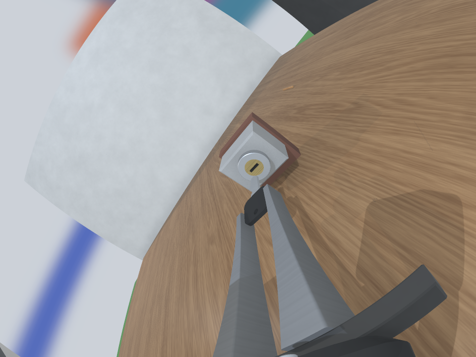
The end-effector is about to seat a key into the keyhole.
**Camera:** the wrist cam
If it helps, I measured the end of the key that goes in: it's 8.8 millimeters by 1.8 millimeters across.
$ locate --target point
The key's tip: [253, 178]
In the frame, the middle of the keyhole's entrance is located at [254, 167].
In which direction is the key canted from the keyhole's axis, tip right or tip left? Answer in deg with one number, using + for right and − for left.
-4
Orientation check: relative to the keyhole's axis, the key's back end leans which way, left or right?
Right
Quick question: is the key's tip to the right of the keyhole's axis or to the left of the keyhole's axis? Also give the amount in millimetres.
Left, 0.7 mm
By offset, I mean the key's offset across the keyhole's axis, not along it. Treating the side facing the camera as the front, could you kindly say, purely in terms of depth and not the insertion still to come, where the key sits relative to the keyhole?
Behind it
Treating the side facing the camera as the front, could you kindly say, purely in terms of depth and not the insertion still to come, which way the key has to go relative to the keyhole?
Toward the front
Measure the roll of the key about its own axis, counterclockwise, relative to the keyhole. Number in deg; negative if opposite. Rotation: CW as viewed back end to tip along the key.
0
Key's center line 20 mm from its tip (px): [255, 194]
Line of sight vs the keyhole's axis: 31°
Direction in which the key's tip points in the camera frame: [-0.03, -0.55, 0.83]
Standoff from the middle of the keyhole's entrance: 10.6 mm
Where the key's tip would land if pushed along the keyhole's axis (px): [253, 170]
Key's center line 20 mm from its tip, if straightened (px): [253, 194]
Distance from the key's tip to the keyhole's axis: 2.6 mm
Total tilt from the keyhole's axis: 4°
